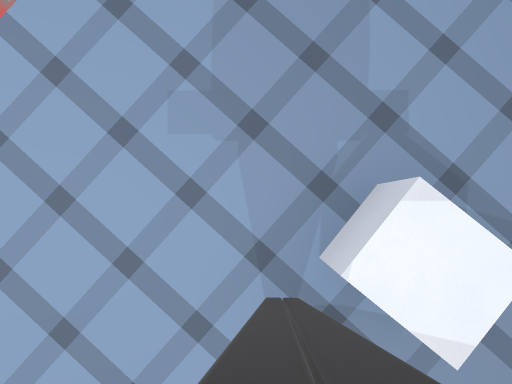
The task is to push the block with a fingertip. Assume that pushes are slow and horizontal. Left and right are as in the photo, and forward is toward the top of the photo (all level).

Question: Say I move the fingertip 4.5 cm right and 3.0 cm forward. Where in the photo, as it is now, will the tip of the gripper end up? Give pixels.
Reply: (383, 248)

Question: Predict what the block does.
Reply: It slides, and turns clockwise by about 40° (seen from above).

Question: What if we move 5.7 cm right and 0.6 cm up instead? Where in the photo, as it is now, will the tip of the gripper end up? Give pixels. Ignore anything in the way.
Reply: (420, 323)

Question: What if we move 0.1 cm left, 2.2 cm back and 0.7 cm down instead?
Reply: (278, 361)

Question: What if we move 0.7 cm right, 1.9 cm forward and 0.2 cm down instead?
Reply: (297, 272)

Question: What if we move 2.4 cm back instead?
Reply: (282, 373)
